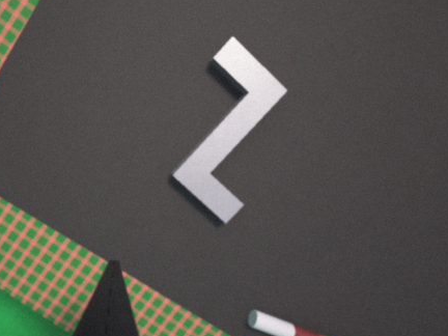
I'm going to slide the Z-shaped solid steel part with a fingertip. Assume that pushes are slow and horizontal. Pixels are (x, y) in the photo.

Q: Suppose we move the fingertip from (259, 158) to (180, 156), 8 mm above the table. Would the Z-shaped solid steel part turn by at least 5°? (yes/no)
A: yes

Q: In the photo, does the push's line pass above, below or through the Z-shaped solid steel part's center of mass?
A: Below it
